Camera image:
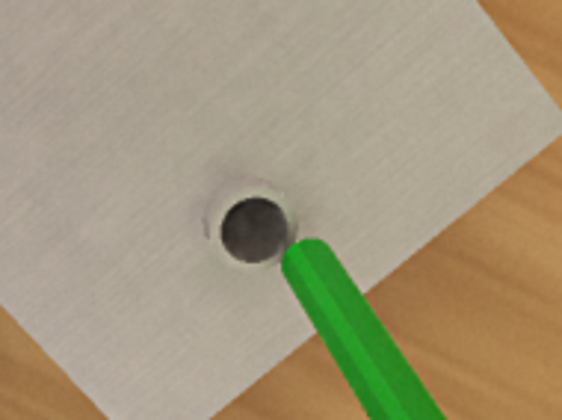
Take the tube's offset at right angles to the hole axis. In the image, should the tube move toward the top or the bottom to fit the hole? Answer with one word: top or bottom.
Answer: top

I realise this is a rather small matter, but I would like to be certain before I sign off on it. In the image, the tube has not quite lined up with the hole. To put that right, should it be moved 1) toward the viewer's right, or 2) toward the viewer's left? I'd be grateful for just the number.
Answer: 2

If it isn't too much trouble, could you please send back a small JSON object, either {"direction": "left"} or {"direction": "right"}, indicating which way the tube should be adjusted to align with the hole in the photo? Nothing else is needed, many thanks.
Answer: {"direction": "left"}

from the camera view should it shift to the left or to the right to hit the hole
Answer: to the left

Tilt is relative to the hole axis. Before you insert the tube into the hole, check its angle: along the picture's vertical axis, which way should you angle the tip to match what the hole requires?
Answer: Down

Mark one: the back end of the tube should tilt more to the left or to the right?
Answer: left

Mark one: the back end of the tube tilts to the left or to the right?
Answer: right

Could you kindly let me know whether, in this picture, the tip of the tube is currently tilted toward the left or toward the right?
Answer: The tip is tilted toward the left.
